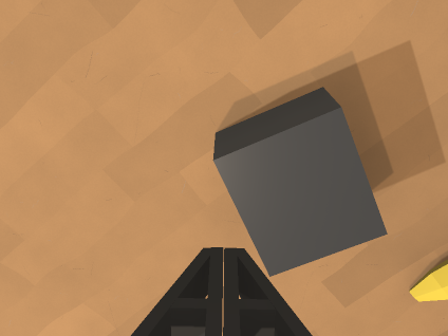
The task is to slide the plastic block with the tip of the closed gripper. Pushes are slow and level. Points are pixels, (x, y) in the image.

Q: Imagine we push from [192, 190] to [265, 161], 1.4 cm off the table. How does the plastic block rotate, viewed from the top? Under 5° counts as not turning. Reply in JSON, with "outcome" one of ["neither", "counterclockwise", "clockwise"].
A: {"outcome": "clockwise"}
